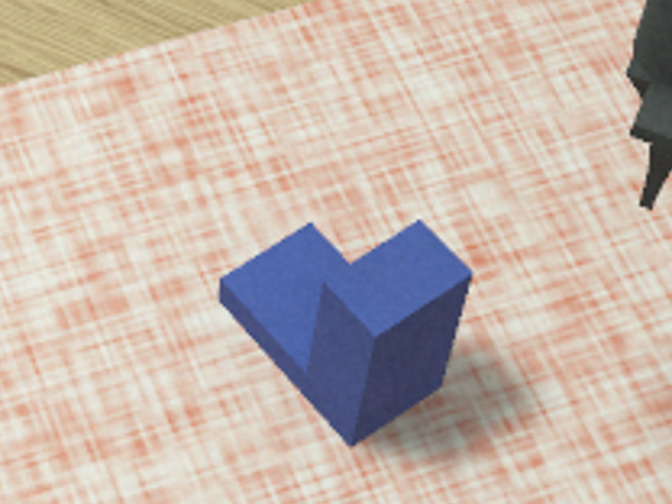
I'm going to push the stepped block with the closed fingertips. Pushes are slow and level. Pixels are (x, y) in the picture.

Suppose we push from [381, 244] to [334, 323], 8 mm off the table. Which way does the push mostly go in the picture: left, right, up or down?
down

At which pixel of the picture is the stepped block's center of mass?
[362, 328]

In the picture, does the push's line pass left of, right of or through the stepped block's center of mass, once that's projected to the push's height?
Left of it

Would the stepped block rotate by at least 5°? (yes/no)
yes
